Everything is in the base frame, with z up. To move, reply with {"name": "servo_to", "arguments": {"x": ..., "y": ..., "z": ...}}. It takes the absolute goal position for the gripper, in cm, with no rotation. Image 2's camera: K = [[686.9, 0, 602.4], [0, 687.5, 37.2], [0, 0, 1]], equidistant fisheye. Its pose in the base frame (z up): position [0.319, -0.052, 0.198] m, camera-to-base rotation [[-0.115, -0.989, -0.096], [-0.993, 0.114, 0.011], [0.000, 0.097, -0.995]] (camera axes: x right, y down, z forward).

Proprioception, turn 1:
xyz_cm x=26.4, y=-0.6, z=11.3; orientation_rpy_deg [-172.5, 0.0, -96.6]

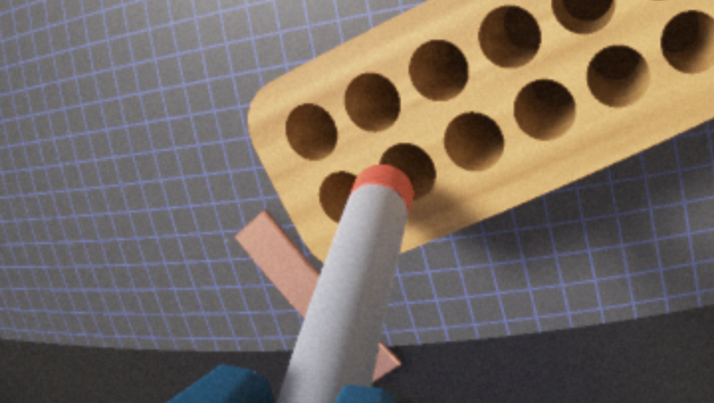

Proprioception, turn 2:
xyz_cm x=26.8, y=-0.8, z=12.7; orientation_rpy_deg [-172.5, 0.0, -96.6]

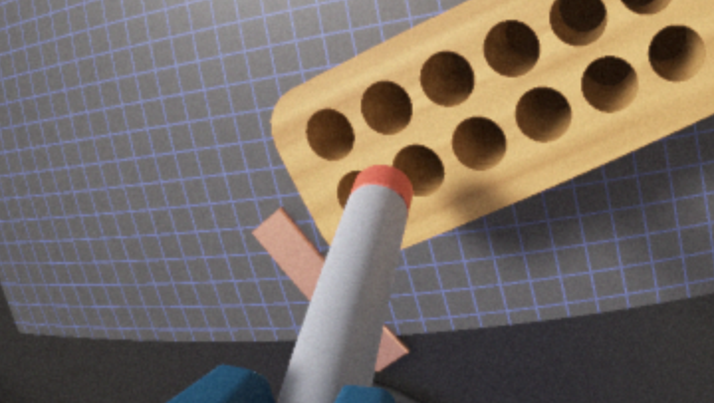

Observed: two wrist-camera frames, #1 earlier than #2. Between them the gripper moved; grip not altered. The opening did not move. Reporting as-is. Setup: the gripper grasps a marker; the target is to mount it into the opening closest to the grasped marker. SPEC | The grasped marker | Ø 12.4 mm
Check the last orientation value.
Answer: [-172.5, 0.0, -96.6]
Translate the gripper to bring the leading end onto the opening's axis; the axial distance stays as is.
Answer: {"name": "servo_to", "arguments": {"x": 26.6, "y": -1.0, "z": 12.7}}
